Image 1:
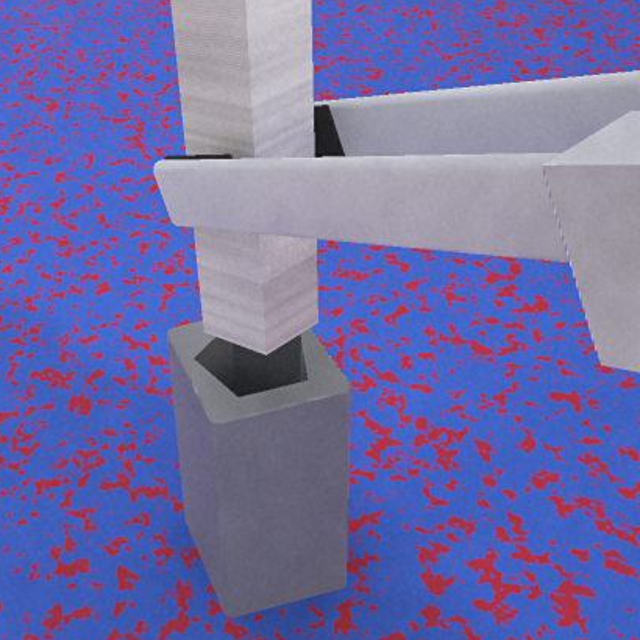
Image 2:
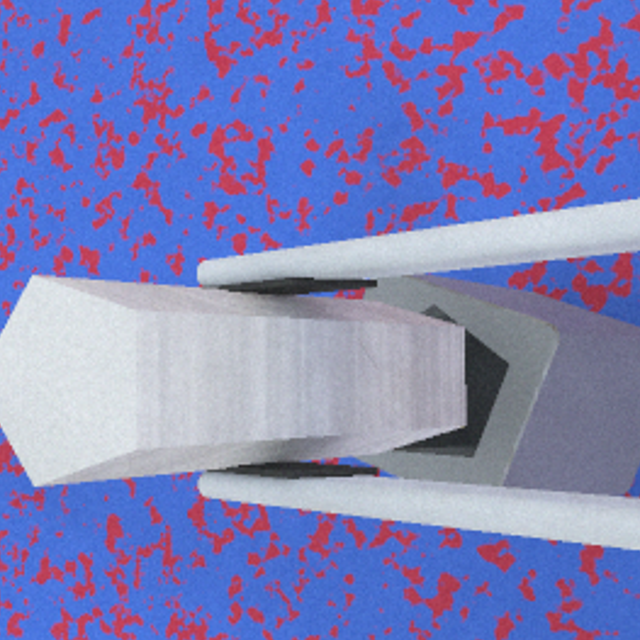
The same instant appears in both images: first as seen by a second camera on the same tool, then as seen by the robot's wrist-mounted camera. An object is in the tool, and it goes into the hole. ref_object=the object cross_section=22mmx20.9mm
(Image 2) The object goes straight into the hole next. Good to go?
No. Turn the object 21 deg clockwise, as seen from its rear end. Shift the object 1.2 mm down in the image. Then push it straight in.
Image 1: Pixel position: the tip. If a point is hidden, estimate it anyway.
(258, 315)
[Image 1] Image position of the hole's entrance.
(254, 356)
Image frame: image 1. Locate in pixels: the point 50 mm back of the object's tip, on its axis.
(244, 92)
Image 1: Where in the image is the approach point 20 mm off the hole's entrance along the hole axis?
(250, 278)
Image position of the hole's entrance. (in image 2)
(429, 386)
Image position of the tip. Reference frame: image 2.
(400, 377)
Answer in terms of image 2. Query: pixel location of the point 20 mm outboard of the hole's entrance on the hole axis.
(366, 384)
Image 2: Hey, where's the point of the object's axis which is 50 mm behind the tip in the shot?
(208, 379)
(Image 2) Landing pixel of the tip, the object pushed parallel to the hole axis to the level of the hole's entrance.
(431, 378)
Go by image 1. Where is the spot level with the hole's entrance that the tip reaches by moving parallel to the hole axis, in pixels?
(259, 355)
